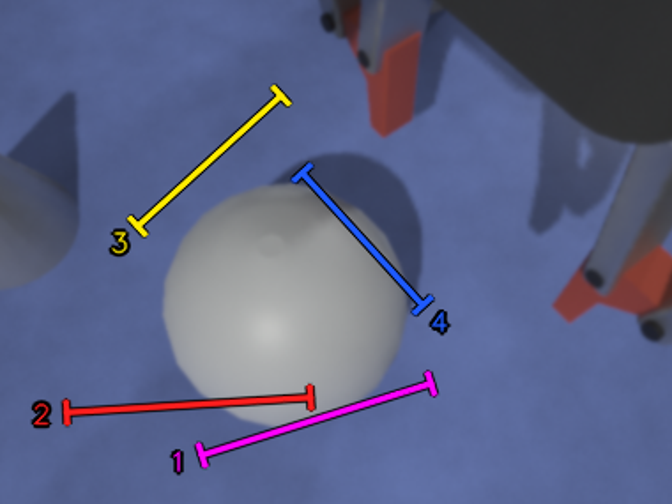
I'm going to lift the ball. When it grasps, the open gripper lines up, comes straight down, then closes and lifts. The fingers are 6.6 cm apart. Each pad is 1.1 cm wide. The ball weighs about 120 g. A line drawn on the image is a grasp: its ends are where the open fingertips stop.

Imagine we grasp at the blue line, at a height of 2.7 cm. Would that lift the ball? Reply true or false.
false
